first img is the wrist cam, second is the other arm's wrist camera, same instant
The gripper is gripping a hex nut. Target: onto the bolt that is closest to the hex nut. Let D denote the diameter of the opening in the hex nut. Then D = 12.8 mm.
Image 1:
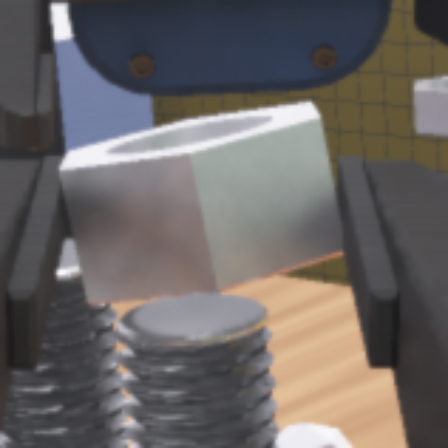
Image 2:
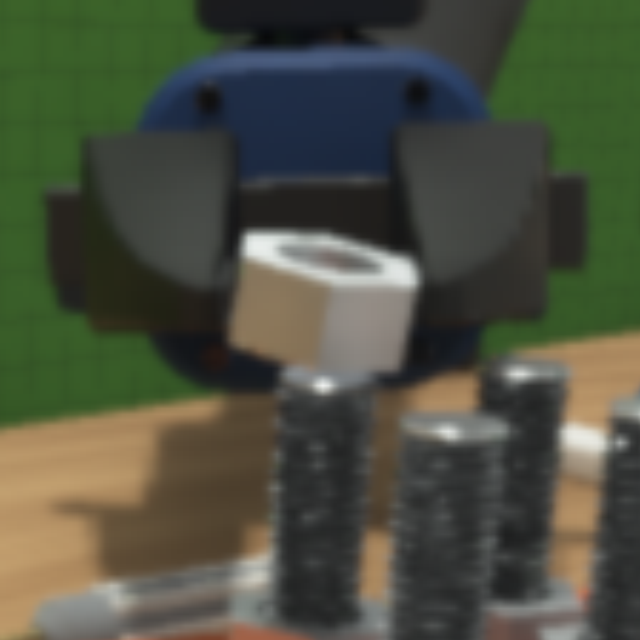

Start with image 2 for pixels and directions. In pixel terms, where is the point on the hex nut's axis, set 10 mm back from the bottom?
[329, 260]
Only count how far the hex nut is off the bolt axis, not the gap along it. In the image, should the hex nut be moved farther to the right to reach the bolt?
Yes
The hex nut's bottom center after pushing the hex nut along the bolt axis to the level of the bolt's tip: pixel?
[310, 375]
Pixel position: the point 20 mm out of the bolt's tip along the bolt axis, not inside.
[342, 198]
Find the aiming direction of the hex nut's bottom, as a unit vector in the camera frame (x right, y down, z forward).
[-0.16, 0.89, 0.43]
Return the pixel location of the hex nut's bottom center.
[312, 346]
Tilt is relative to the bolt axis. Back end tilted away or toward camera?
toward
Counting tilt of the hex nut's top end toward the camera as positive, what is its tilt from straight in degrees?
5°
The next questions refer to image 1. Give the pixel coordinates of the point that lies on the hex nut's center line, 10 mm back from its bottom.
[189, 137]
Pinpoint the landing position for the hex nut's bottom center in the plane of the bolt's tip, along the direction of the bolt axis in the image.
[220, 309]
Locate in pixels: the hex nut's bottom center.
[216, 266]
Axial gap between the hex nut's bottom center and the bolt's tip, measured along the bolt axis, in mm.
3.4 mm
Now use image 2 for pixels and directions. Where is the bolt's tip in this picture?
[329, 375]
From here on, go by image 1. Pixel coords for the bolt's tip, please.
[192, 314]
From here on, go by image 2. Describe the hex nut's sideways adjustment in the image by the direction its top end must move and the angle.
Left, 7°
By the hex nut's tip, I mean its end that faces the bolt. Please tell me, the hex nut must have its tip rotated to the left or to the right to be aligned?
To the right.
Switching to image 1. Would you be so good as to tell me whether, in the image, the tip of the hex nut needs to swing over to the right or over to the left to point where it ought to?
It needs to swing 7° over to the left.
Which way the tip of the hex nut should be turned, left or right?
It should be turned to the left.
